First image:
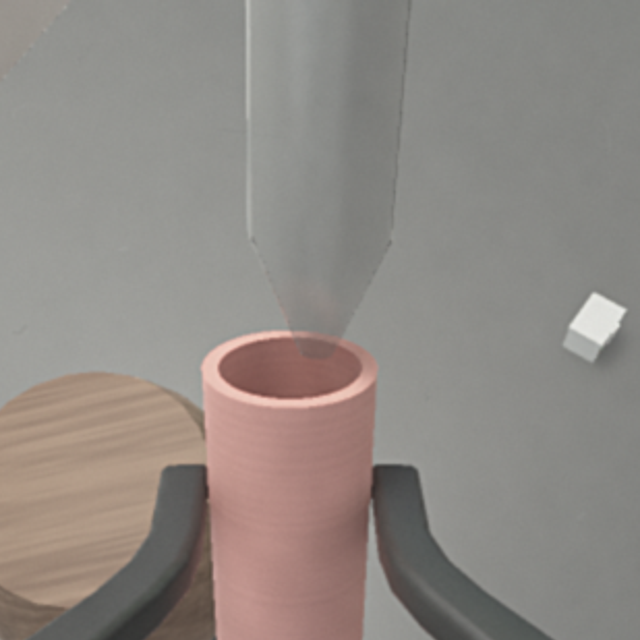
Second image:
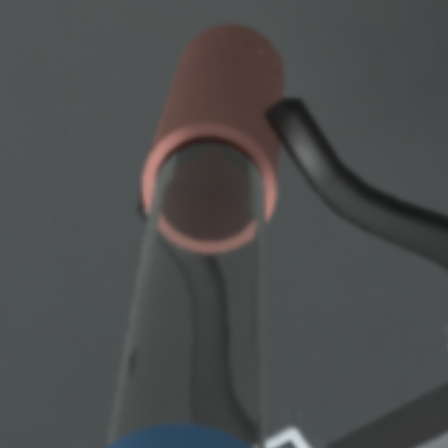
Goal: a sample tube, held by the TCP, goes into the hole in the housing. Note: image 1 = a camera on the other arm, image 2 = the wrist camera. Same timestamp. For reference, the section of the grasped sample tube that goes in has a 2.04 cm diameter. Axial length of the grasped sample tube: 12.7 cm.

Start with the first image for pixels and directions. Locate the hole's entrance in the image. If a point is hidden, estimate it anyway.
[289, 366]
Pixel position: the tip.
[316, 351]
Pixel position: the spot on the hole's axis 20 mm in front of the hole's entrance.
[289, 233]
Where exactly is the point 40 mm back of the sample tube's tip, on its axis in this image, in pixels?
[326, 69]
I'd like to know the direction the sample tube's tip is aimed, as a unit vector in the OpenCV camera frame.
[-0.02, 0.81, 0.58]
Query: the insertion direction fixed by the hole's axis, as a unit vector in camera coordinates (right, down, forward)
[0.00, 0.84, 0.55]
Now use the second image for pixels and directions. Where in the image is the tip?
[212, 160]
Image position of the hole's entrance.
[208, 190]
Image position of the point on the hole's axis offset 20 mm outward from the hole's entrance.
[200, 230]
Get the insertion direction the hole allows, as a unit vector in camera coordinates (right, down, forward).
[0.08, -0.58, 0.81]
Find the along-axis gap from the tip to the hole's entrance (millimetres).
0.3 mm
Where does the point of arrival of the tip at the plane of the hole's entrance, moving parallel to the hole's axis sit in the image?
[212, 159]
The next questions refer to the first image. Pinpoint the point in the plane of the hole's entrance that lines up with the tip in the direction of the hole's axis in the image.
[316, 353]
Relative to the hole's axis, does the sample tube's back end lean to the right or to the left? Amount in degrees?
right, 1 degree
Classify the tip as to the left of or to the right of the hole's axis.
right
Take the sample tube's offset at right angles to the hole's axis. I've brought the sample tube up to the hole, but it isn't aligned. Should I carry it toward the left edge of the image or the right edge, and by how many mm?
The left edge, 3.9 mm
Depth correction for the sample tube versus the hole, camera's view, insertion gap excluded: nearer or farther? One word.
nearer
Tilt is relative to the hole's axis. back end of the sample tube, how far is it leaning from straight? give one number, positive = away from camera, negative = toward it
-2°
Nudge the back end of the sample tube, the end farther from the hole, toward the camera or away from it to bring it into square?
Away from it
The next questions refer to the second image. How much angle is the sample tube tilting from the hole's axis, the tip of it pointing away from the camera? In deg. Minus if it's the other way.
-1
